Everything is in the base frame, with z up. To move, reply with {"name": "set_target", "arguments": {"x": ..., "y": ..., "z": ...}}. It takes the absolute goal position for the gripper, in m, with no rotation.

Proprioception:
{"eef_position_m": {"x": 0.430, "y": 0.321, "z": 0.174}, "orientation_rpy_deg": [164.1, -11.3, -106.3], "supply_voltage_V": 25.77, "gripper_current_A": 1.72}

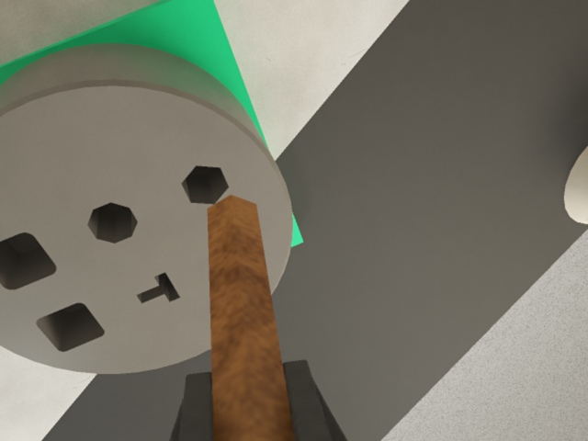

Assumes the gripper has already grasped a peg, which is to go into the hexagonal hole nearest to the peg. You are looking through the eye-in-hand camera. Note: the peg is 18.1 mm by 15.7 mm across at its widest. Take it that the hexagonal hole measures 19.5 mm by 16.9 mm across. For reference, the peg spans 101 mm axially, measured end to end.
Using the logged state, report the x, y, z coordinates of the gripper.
{"x": 0.430, "y": 0.321, "z": 0.174}
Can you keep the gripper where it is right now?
{"name": "set_target", "arguments": {"x": 0.430, "y": 0.321, "z": 0.174}}
